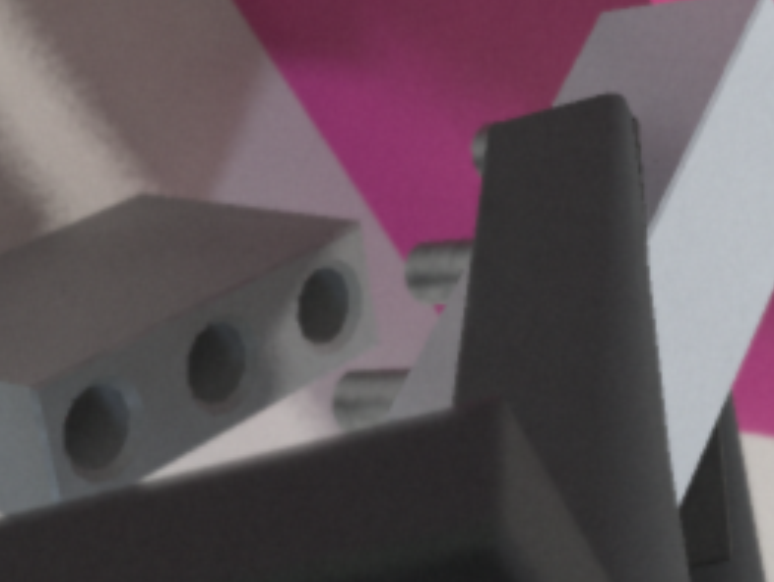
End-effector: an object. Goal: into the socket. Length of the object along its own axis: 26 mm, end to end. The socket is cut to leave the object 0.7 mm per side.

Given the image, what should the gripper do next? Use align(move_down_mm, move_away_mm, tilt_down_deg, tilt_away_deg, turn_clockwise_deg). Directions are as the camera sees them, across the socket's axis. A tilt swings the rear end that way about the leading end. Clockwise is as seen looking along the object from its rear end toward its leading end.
align(9.0, -7.1, 9, 6, 30)
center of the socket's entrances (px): (223,364)
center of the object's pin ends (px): (427,273)
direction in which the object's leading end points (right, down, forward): [-0.78, 0.04, 0.62]
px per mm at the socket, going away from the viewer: 9.5
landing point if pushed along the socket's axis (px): (306,256)
